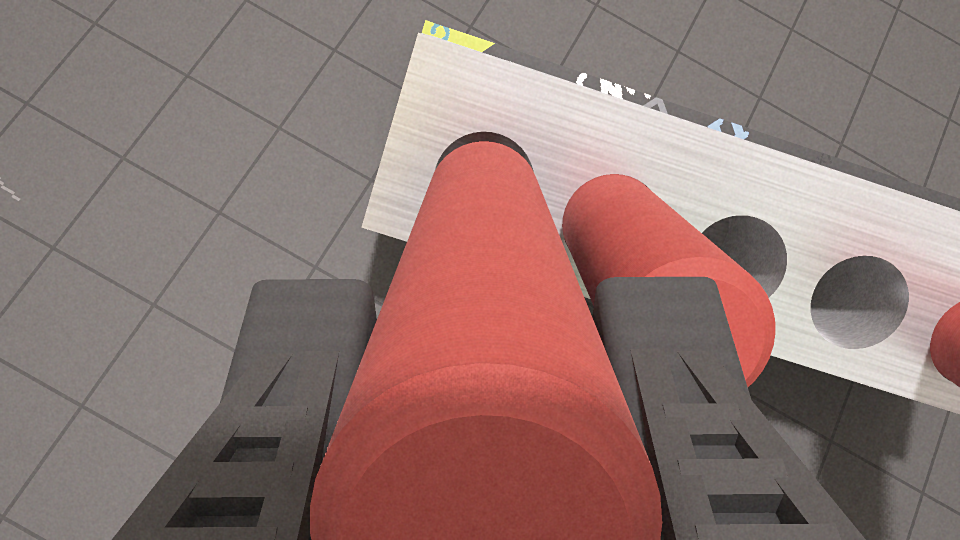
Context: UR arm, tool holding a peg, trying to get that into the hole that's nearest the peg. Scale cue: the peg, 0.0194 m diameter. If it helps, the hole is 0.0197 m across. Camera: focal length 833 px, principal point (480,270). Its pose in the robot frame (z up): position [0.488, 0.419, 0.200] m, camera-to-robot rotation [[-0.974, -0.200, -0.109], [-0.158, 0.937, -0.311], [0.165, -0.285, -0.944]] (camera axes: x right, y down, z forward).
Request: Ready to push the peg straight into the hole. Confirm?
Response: Yes. It's lined up and straight, so guide it straight in.
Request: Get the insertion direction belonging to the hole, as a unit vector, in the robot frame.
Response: [-0.06, -0.54, -0.84]
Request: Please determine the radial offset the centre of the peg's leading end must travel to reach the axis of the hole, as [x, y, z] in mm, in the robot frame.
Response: [0.0, 0.0, 0.0]
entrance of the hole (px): (484,182)
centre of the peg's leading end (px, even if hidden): (483,195)
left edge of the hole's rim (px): (433,182)
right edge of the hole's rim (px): (534,182)
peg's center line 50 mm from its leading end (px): (484,268)
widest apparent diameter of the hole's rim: 101 px
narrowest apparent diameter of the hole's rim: 100 px
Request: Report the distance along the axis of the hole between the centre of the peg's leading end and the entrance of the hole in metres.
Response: Unclear when looking along the axis: about 0.0030 to 0.0200 m. A look from the side would settle it.
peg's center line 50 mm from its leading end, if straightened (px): (484,266)
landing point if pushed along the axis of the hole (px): (483,182)
